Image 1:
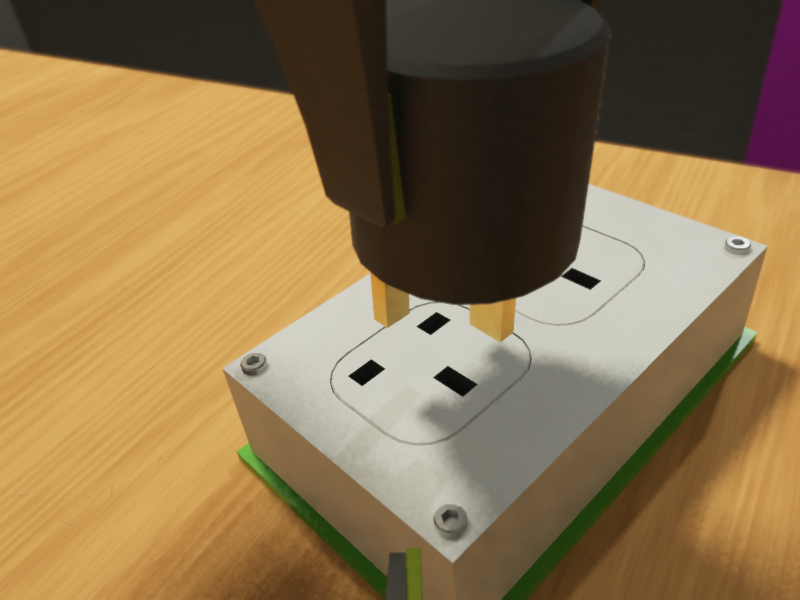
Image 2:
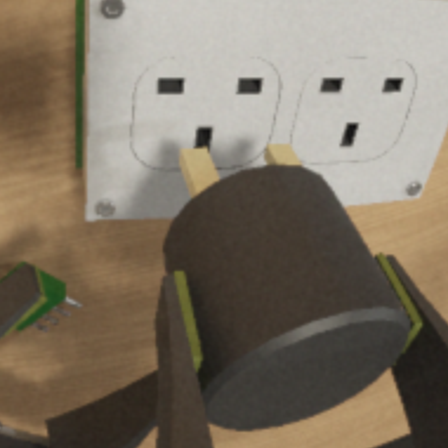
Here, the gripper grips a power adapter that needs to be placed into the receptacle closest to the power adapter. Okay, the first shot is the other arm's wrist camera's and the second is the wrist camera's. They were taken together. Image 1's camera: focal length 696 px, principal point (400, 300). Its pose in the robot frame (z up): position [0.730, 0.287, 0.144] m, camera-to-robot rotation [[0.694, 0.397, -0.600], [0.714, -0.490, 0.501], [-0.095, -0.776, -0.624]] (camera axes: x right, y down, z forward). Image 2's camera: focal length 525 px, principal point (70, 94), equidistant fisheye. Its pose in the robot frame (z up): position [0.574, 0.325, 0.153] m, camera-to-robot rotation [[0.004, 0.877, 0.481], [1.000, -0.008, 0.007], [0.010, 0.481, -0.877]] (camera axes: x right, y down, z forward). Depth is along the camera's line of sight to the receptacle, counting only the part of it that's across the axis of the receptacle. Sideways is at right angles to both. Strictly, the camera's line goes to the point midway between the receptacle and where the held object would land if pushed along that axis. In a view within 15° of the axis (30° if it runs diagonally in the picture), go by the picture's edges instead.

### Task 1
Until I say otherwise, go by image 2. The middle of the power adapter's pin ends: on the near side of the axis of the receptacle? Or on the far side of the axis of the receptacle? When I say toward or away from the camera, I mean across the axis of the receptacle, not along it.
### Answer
far side
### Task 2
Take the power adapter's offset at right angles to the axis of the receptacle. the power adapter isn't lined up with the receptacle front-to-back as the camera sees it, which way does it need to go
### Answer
forward, toward the camera
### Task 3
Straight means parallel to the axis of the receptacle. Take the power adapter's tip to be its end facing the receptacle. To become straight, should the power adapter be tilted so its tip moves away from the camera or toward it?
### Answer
It should be tilted so its tip moves away from the camera.
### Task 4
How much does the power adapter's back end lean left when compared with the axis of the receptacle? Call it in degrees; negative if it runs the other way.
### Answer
-1
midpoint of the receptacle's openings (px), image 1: (430, 365)
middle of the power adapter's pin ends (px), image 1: (462, 313)
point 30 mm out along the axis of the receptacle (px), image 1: (420, 257)
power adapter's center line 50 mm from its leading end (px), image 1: (468, 73)
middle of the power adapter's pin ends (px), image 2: (228, 181)
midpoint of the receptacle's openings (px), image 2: (206, 116)
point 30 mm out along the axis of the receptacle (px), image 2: (236, 185)
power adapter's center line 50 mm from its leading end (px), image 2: (296, 347)
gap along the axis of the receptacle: 18.0 mm
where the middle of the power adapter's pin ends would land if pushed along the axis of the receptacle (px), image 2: (212, 142)
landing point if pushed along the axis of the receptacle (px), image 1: (466, 376)
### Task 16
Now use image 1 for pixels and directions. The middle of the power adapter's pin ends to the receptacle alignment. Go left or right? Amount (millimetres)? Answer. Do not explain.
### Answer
left, 7.7 mm
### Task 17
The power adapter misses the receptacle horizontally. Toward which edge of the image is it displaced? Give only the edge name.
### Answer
right
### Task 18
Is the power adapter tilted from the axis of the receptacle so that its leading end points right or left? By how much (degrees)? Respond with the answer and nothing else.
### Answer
left, 3°
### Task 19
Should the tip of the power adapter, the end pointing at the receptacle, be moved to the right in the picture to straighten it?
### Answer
Yes
